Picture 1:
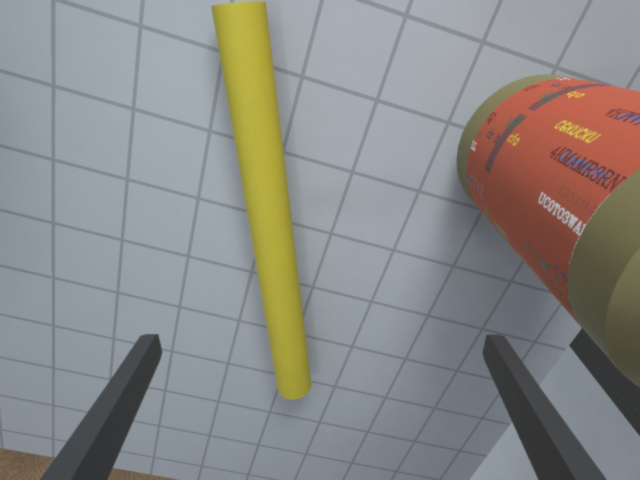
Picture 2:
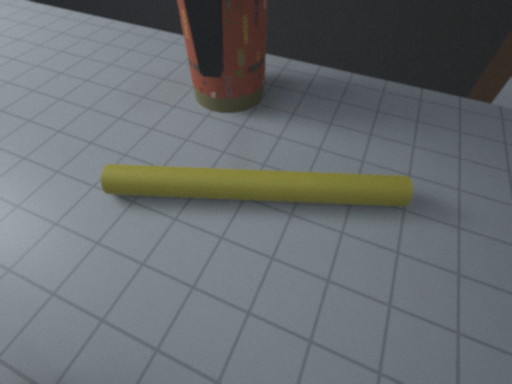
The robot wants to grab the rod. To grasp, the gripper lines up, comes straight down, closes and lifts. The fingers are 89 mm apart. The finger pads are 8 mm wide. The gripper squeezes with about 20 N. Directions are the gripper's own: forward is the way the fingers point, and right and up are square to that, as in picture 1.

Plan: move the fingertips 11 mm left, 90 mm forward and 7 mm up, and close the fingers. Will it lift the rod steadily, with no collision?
Yes
